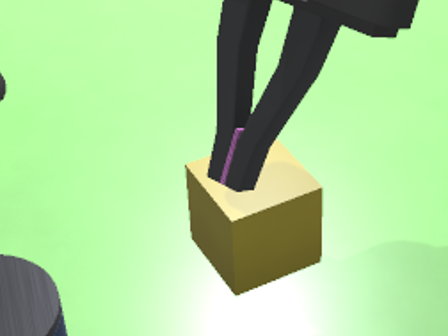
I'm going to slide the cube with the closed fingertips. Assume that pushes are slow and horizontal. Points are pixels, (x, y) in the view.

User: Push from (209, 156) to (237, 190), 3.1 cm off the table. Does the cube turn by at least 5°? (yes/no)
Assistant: no
